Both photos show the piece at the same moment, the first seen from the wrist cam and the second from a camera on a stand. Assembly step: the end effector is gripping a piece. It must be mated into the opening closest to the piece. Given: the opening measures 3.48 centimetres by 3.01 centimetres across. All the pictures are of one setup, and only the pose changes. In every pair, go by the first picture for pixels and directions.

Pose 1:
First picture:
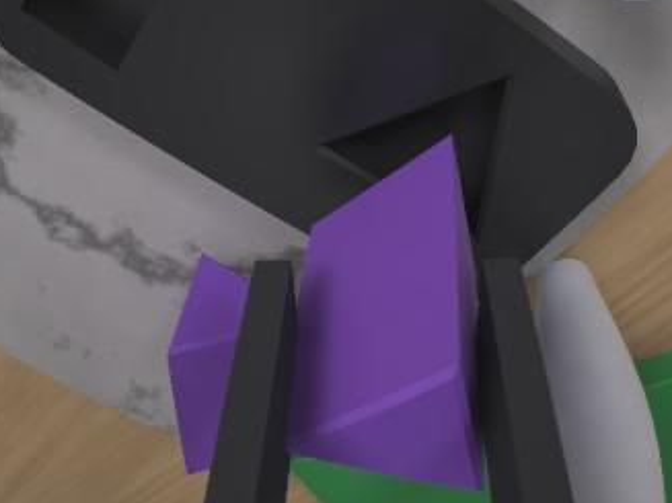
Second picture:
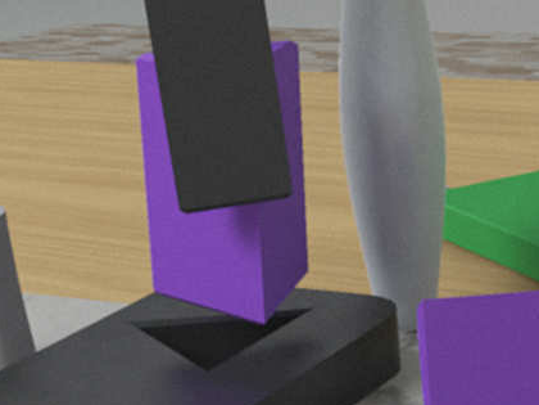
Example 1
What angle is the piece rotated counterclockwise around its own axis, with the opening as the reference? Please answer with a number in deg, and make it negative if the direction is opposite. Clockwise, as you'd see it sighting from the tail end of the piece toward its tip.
17
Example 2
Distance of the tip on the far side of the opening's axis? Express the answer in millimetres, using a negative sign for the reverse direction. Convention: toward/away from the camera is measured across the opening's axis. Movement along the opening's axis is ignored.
5.5
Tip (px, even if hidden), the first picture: (412, 210)

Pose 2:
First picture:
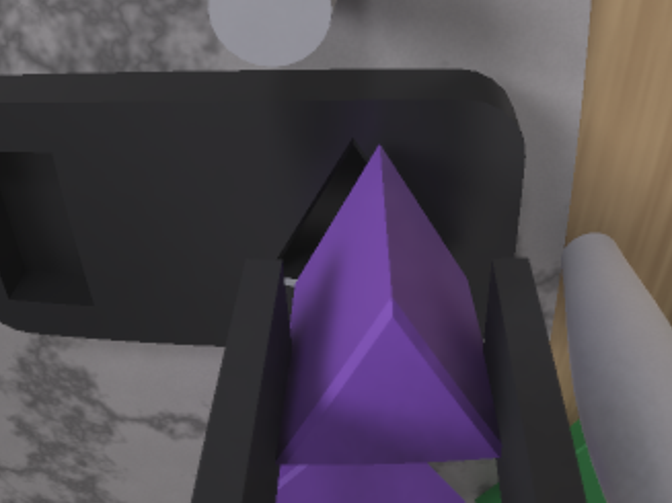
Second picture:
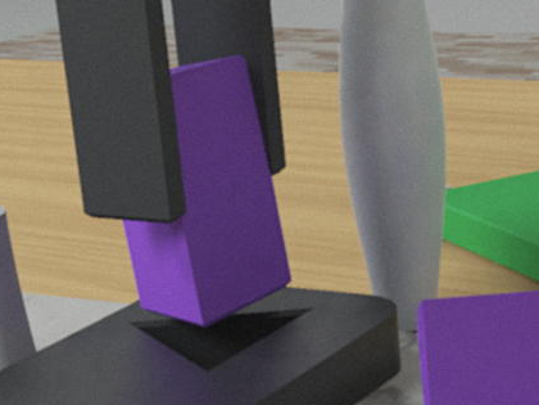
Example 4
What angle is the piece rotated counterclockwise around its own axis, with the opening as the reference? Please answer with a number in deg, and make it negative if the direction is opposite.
0
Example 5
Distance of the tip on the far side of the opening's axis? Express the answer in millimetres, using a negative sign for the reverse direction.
-3.7
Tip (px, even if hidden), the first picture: (380, 236)

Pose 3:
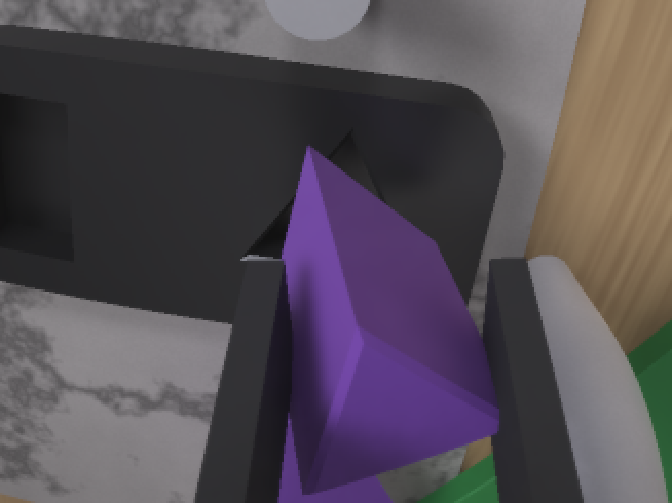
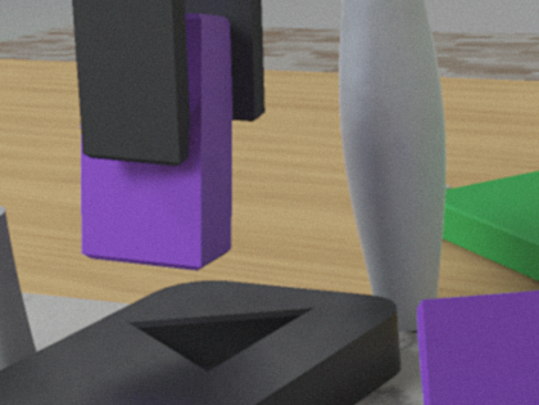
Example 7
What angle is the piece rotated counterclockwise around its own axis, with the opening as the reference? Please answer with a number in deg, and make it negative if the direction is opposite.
24
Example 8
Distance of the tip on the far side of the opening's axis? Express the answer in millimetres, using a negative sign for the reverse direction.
-8.8
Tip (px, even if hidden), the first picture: (338, 228)

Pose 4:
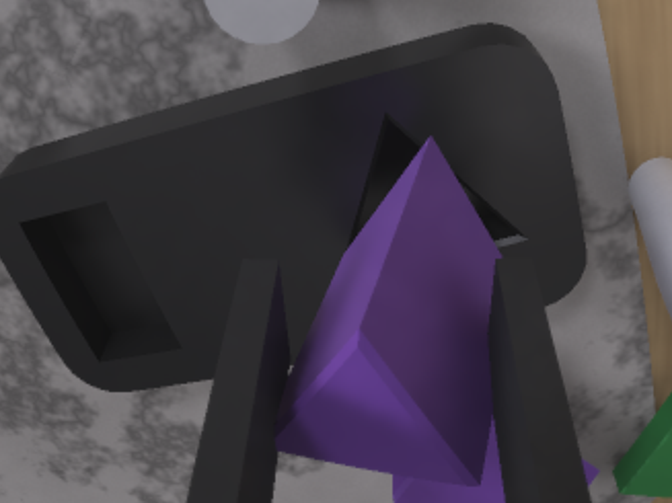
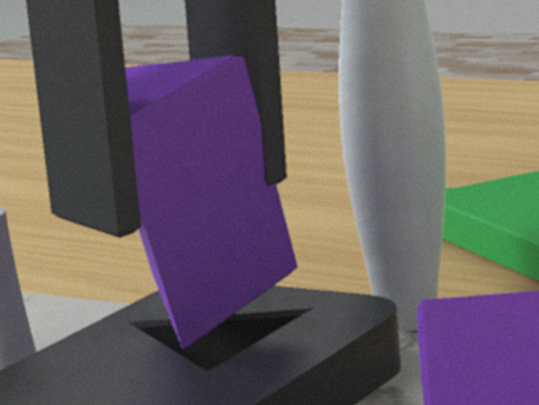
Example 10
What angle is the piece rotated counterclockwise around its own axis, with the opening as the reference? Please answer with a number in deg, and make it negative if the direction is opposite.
-15
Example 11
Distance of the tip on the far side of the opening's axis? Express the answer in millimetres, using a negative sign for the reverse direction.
-2.2
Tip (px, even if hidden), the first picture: (429, 222)

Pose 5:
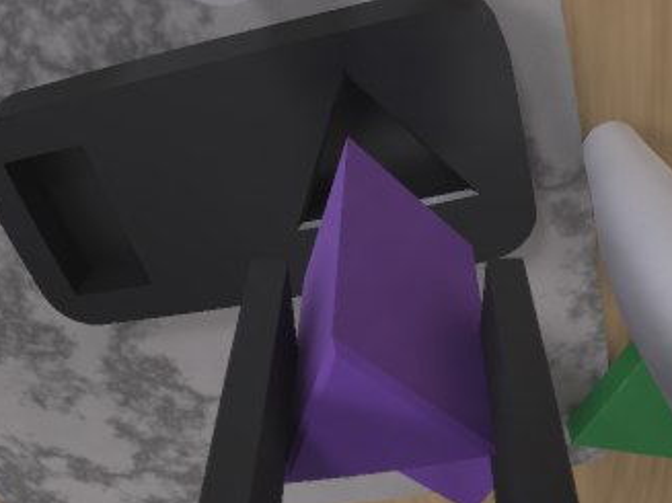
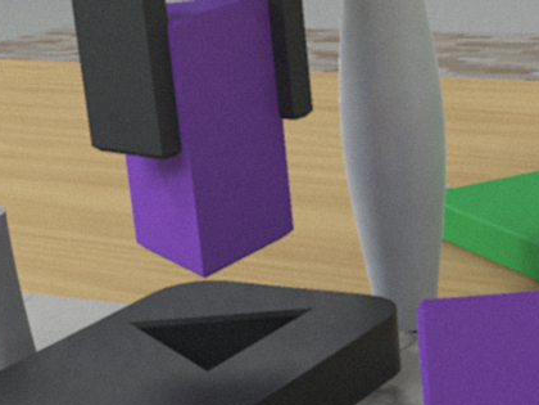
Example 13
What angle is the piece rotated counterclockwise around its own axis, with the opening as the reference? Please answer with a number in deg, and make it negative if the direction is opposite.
0
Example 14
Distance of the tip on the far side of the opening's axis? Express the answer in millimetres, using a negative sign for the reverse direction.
0.7
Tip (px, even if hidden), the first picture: (374, 220)
